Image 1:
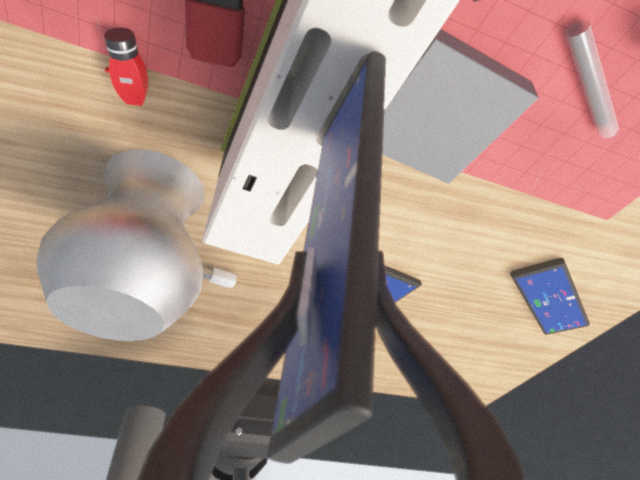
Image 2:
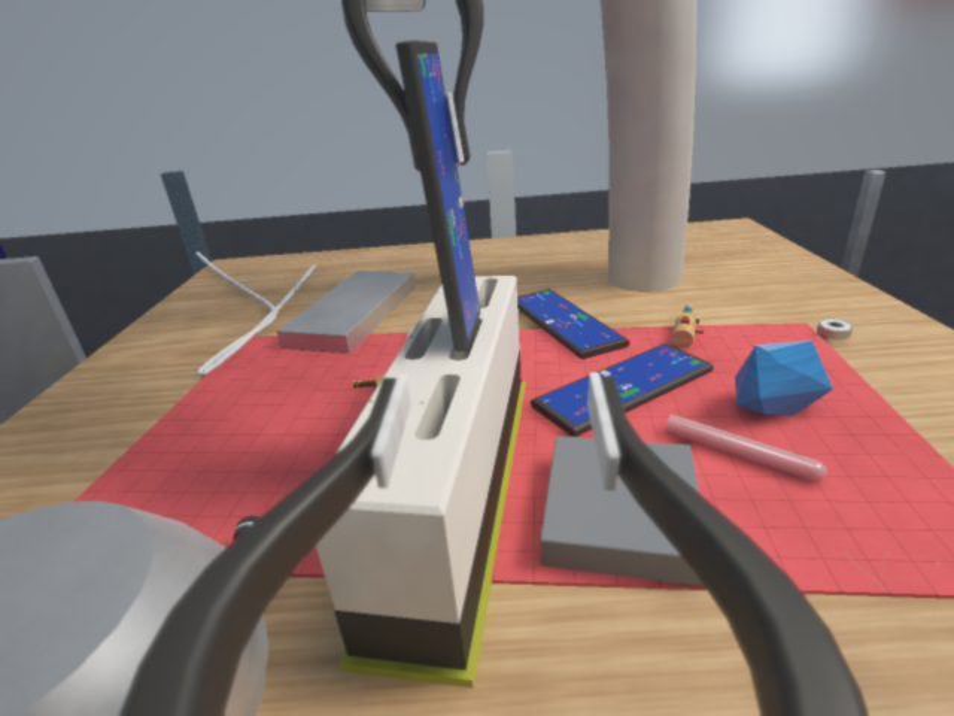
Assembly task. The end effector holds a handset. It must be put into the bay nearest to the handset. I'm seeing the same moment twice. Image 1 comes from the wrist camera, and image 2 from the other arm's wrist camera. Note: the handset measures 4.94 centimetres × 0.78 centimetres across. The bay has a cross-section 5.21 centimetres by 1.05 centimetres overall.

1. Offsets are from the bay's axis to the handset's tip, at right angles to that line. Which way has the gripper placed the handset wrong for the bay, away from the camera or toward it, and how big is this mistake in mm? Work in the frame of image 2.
Away from the camera, 3.9 mm.
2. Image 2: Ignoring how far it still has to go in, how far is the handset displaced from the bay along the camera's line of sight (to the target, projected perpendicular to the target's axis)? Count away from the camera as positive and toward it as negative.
+3.9 mm
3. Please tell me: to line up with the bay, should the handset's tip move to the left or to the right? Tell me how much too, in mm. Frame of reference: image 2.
1.2 mm left
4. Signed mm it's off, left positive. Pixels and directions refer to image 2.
-1.2 mm
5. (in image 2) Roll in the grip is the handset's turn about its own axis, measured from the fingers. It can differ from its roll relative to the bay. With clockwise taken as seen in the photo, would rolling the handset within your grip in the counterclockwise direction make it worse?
No
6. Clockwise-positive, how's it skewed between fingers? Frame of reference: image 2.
+27°
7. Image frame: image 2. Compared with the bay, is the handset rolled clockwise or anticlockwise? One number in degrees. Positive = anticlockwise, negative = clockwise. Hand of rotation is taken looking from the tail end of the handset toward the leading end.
1
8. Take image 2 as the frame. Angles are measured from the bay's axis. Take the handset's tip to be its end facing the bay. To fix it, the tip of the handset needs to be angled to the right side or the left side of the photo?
It needs to be angled to the left side.
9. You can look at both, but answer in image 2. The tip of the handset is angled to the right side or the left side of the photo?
It is angled to the right side.
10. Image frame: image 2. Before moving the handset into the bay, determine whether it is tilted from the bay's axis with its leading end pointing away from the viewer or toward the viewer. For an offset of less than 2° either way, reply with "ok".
ok
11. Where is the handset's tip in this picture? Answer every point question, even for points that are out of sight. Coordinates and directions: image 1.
[352, 101]
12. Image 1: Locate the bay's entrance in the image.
[347, 105]
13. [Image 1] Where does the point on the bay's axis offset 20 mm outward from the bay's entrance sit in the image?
[347, 134]
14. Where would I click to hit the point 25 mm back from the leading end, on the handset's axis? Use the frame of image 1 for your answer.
[348, 137]
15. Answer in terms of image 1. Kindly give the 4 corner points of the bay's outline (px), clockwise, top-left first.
[365, 49], [388, 60], [332, 150], [312, 142]
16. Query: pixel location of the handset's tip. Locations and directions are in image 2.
[468, 330]
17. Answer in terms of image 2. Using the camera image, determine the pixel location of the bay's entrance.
[466, 337]
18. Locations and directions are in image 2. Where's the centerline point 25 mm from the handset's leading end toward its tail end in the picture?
[461, 288]
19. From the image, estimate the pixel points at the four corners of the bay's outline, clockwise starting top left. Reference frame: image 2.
[466, 317], [484, 317], [467, 360], [447, 360]
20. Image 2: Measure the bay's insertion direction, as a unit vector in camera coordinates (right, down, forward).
[0.07, 0.88, 0.47]
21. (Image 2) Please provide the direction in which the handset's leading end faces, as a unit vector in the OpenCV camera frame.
[0.15, 0.87, 0.46]
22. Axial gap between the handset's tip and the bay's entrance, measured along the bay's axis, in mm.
2.0 mm
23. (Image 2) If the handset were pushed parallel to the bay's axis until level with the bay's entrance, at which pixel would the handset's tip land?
[468, 334]
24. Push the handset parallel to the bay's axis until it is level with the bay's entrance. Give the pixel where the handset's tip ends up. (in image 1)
[352, 98]
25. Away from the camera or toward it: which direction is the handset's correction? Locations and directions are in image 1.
Away from the camera.
